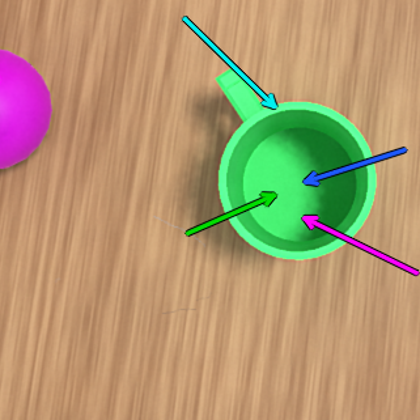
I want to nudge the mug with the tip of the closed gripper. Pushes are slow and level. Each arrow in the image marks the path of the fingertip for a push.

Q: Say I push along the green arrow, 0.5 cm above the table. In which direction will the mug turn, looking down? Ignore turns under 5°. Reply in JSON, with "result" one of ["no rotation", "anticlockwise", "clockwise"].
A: {"result": "anticlockwise"}
